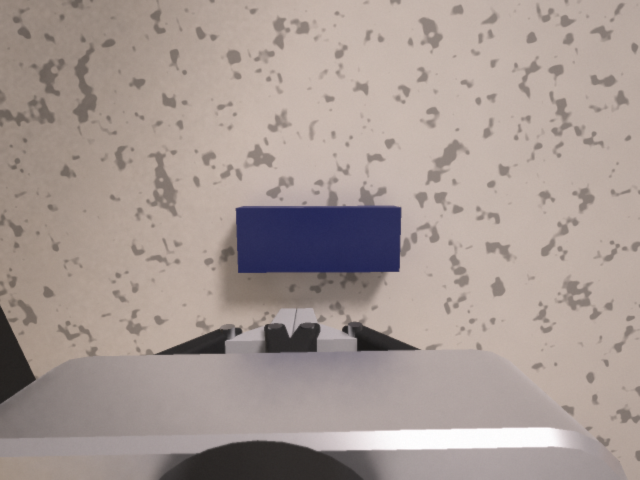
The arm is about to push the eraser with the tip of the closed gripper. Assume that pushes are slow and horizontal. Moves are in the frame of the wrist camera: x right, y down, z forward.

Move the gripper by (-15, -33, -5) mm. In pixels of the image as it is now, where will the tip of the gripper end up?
(255, 245)

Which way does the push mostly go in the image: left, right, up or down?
up

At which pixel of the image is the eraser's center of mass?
(318, 238)

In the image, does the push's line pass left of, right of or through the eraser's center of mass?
Left of it

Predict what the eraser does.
It slides, and turns clockwise by about 30° (seen from above).
